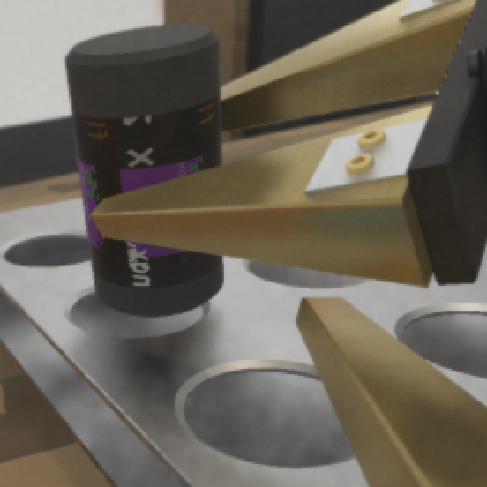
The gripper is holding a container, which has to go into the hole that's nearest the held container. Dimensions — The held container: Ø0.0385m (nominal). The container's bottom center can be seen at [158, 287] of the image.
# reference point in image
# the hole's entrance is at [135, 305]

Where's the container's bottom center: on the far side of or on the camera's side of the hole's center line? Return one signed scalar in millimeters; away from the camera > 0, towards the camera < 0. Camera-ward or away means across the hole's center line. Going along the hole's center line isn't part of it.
1
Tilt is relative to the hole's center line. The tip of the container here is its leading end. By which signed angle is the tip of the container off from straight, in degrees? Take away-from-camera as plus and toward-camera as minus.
+6°
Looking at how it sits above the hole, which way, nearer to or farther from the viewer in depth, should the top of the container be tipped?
Away from the viewer
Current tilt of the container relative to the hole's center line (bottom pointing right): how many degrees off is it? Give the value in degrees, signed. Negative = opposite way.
3
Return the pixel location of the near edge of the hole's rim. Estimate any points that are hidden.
[135, 334]
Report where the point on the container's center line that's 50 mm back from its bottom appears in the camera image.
[146, 121]
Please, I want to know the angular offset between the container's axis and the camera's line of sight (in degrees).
61°
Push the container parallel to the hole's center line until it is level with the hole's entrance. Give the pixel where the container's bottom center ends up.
[158, 303]
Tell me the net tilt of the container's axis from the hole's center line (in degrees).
7°
